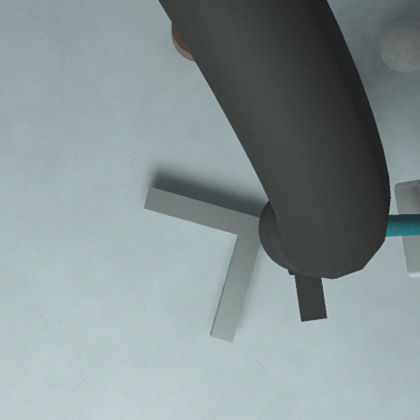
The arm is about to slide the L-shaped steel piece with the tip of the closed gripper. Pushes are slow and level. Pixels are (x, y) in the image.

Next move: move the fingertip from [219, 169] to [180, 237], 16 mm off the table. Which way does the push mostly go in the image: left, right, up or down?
down

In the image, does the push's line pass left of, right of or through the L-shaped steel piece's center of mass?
Left of it

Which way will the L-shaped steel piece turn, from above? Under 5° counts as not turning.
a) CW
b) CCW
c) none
b
